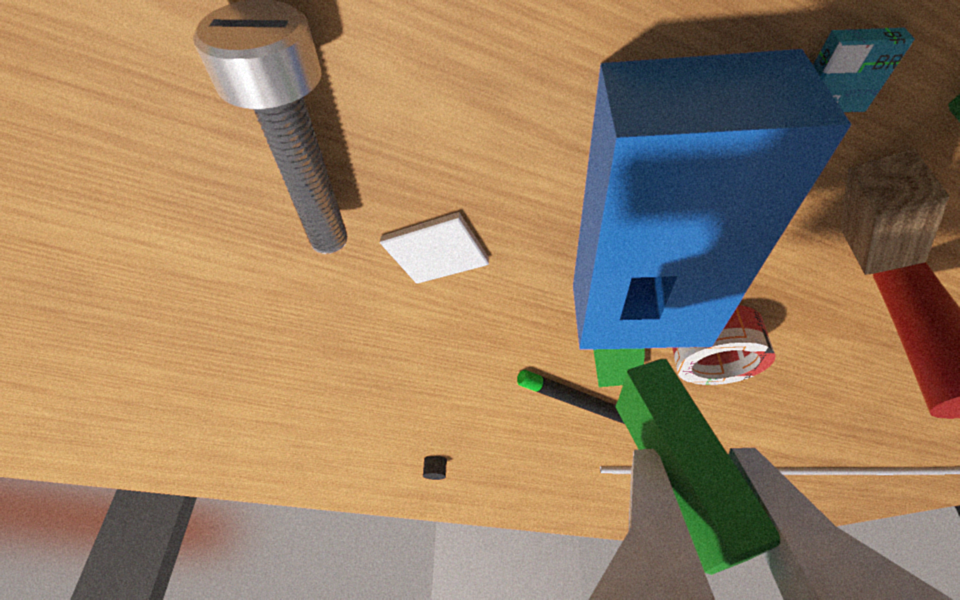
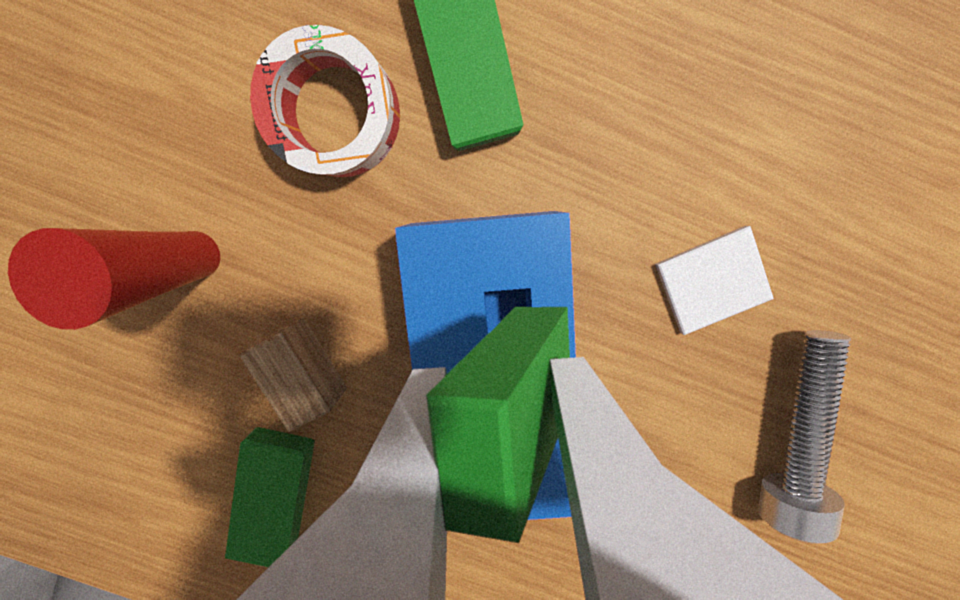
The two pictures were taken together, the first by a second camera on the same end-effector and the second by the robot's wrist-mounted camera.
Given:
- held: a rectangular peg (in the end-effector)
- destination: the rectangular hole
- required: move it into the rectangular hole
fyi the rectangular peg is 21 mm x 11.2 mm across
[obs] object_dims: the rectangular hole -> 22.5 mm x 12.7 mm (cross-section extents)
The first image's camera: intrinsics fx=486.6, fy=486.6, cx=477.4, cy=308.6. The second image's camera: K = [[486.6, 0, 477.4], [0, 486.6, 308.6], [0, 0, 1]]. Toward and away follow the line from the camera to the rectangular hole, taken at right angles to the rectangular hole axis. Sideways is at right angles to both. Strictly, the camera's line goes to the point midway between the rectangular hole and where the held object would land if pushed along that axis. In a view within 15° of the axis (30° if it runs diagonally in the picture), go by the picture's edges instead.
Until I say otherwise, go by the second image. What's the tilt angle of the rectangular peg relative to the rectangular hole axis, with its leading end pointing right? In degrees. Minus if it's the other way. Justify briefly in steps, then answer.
Leading end at [545, 351]
30 mm back along its center line: [506, 414]
If it were straight, that would be at [568, 408]
The difference has a component of 60.8 px left
At about 6.22 px/mm, that's 60.8 / 6.22 = 9.8 mm
Its back end leans asin(9.8 / 30) = 19° that way, so its leading end points right
Answer: 19
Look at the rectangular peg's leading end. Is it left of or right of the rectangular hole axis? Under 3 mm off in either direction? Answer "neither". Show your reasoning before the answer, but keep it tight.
Leading end at [545, 351], rectangular hole at [510, 330]
Gap along the axis ≈ 26.1 mm
Pushed straight in, it lands at [533, 322]
Its miss has a component of 24.3 px right
Scale that way ≈ 3.69 px/mm
Offset = 24.3 / 3.69 = 6.6 mm
Answer: Right
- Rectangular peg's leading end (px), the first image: [637, 381]
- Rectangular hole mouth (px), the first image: [646, 299]
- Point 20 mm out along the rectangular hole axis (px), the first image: [658, 358]
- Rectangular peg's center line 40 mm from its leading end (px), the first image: [724, 528]
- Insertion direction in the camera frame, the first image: [0.02, -0.83, 0.56]
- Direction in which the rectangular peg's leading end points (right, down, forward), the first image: [-0.30, -0.76, 0.58]
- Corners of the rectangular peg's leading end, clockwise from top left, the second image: [521, 310], [563, 310], [567, 392], [527, 390]
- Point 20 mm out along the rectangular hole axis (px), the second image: [514, 352]
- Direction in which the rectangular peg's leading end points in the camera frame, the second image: [0.33, -0.26, 0.91]
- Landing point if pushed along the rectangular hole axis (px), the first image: [624, 303]
